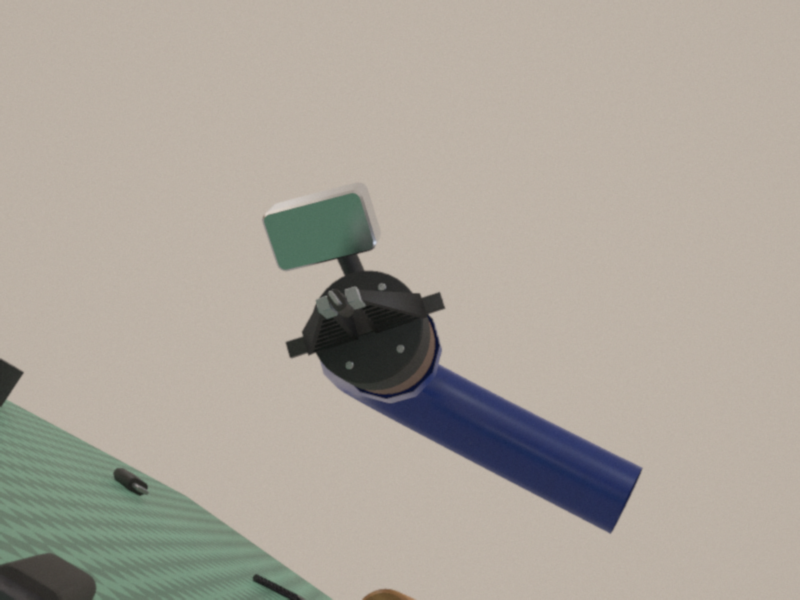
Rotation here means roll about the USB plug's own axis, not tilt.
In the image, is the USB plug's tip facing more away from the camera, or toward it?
Toward

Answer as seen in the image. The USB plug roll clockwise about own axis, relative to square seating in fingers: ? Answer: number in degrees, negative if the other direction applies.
-18

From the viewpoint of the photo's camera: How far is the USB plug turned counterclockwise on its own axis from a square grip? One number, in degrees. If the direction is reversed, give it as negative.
18

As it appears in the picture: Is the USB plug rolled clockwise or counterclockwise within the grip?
Counterclockwise

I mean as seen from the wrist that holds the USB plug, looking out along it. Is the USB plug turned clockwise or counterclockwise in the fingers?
Clockwise
